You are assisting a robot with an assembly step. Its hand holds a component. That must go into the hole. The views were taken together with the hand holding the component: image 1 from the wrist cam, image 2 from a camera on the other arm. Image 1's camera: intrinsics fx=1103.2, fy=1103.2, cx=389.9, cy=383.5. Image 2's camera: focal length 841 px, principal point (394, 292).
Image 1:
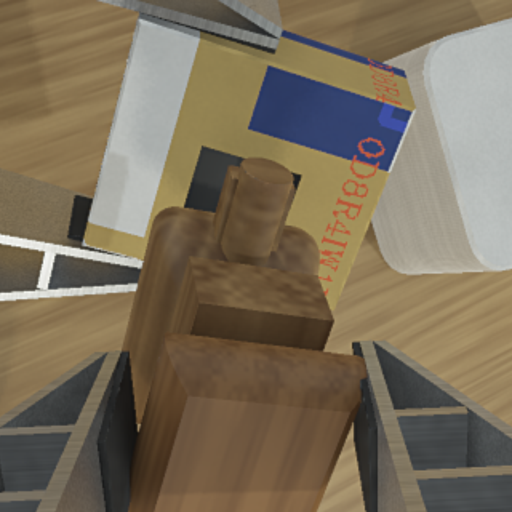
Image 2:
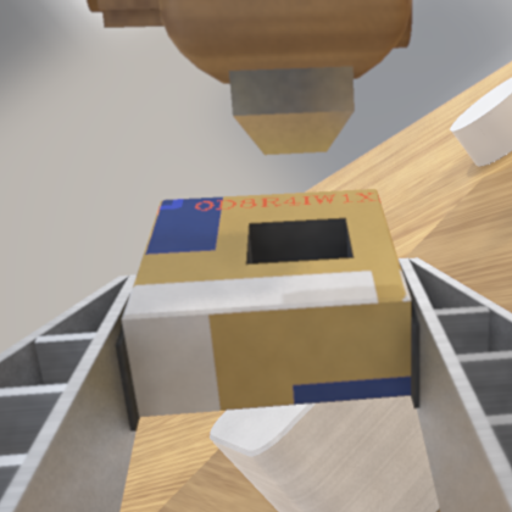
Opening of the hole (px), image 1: (238, 205)
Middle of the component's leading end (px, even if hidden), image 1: (196, 248)
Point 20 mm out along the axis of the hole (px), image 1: (237, 271)
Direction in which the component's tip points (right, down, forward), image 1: [-0.25, -0.63, 0.74]
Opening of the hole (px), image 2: (298, 239)
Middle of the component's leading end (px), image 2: (294, 148)
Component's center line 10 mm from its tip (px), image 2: (289, 75)
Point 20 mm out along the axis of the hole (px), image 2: (290, 112)
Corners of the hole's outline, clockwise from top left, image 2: (248, 222), (346, 217), (354, 258), (245, 264)
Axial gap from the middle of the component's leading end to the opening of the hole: 16.5 mm
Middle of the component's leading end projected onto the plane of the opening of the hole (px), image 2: (301, 256)
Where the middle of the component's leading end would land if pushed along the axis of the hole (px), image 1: (200, 195)

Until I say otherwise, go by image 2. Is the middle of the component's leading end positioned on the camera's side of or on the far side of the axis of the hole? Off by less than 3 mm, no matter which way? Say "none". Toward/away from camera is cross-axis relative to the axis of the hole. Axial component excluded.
Camera's side

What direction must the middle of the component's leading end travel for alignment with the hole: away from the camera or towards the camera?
Away

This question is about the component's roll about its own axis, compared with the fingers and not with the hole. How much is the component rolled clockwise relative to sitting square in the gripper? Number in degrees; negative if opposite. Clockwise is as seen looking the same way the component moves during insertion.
17.9

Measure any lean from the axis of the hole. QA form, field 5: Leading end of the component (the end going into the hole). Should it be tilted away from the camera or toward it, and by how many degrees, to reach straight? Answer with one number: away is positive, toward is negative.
9.0°

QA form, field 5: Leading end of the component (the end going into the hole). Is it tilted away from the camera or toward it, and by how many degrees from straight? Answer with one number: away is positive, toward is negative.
-9.0°
